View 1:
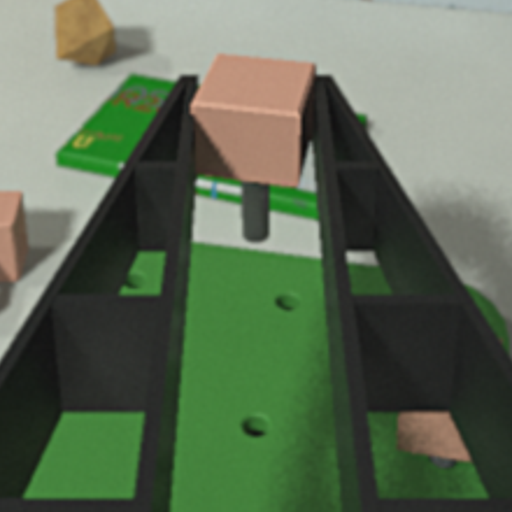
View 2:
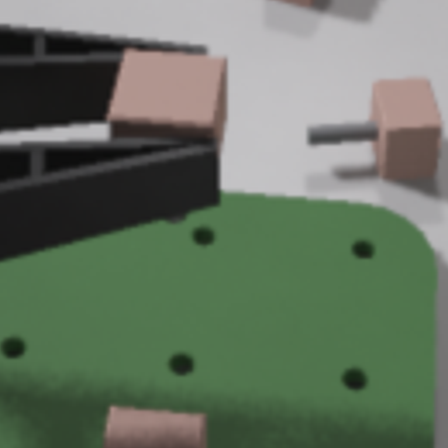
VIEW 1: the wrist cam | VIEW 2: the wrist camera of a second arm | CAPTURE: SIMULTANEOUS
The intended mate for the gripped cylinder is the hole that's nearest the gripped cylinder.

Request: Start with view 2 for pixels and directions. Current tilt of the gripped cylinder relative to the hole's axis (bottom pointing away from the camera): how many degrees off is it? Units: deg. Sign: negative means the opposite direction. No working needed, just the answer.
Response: 0

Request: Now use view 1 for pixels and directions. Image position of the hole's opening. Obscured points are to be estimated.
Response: (256, 424)

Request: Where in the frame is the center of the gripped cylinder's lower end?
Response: (255, 236)

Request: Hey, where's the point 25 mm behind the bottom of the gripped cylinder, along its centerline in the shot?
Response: (256, 95)

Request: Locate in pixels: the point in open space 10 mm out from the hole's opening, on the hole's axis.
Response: (256, 380)

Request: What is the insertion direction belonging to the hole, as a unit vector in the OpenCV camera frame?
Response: [0.00, 0.91, 0.42]

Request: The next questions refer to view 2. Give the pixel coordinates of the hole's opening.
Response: (182, 364)

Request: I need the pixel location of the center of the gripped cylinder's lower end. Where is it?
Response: (174, 214)

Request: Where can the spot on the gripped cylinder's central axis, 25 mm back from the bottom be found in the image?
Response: (169, 97)

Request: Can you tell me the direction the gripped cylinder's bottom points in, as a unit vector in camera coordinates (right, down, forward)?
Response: [-0.03, 0.68, 0.74]

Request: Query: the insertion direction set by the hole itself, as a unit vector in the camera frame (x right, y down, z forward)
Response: [-0.03, 0.68, 0.73]

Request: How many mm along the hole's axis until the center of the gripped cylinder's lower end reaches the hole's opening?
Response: 39.6 mm

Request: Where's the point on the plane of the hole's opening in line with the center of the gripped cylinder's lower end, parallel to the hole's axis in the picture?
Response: (182, 363)

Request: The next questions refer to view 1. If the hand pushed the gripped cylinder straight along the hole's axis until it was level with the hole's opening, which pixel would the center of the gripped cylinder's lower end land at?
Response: (255, 424)
